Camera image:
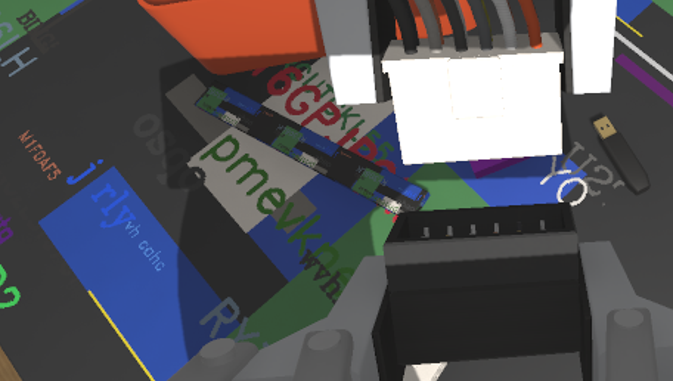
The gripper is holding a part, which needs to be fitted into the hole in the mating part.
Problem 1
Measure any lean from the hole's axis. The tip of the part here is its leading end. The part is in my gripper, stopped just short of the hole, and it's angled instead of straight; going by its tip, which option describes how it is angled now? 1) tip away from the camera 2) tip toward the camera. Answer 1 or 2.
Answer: 1

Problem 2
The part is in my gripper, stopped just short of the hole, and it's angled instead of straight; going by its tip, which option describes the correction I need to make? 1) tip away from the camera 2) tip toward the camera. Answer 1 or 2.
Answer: 2

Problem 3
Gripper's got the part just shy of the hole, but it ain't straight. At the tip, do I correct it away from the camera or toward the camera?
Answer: Toward

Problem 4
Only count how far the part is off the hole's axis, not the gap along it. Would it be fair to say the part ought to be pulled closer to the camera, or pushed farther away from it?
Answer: pulled

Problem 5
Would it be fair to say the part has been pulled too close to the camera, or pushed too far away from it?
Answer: pushed

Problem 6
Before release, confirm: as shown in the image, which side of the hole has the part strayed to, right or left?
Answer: Right

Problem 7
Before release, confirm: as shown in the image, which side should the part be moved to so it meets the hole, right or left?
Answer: Left
